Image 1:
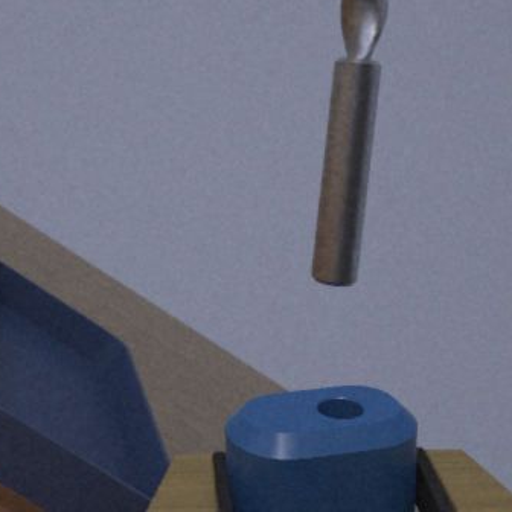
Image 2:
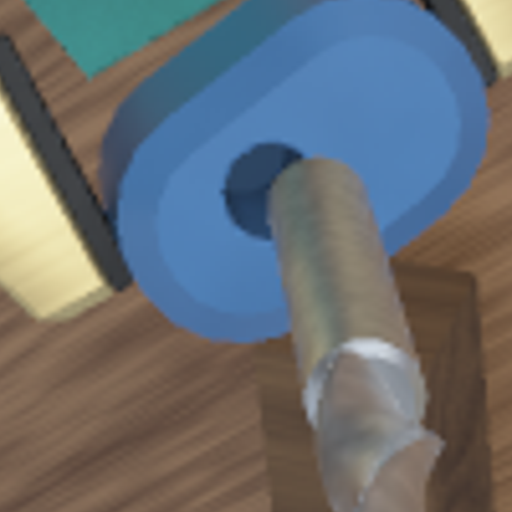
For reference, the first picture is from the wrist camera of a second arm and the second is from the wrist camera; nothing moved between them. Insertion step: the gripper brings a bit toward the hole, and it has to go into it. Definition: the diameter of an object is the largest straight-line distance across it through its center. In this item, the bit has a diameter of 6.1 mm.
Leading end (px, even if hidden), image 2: (317, 202)

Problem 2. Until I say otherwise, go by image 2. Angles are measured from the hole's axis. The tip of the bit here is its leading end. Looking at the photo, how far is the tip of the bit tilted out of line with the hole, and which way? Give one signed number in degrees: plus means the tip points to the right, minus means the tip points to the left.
4°
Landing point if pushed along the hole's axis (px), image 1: (332, 417)

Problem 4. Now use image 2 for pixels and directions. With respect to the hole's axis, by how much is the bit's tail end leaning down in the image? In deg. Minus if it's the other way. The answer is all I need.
8
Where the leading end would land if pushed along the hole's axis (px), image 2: (274, 145)
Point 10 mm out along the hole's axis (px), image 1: (340, 339)
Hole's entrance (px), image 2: (272, 192)
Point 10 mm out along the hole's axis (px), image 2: (293, 223)

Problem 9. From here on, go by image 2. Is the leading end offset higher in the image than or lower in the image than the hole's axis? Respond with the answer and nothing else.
Higher

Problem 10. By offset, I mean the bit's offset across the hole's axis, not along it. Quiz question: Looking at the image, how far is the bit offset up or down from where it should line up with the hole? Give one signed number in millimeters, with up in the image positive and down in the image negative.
+3 mm
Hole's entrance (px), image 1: (340, 407)
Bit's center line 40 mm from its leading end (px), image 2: (389, 492)
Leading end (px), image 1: (333, 282)
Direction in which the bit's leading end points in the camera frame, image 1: [-0.10, 0.99, 0.08]
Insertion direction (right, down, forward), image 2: [-0.04, 0.01, 1.00]
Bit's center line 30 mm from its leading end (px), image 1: (358, 56)

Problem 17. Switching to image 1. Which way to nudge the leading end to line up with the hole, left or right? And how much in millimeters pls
Right, 1 mm

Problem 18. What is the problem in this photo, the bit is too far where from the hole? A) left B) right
A

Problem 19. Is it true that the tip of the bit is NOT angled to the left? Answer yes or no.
no

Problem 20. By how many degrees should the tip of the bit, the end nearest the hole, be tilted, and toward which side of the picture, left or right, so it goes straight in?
6° to the right
